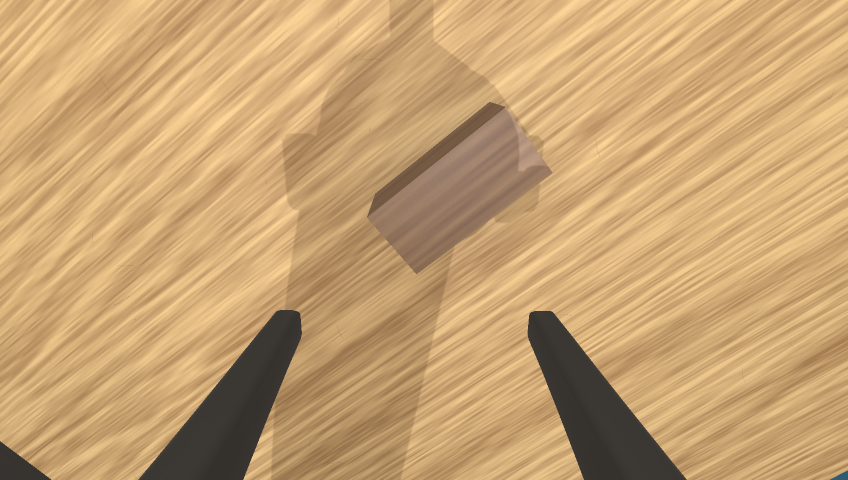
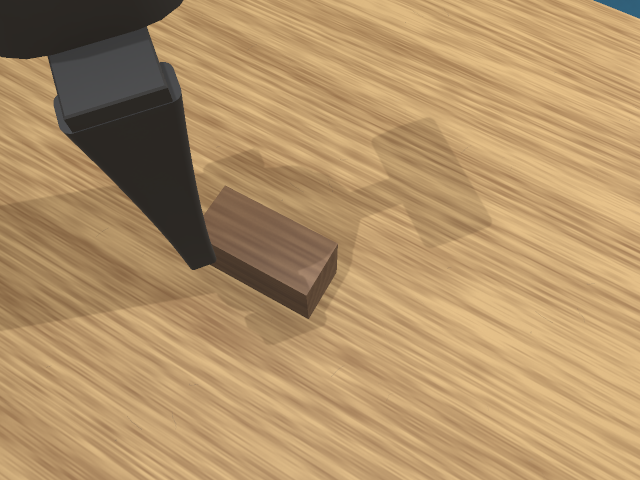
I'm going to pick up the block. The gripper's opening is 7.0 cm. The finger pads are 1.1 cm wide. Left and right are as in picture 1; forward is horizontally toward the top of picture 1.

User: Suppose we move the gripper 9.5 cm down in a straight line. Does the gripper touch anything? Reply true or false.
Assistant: true
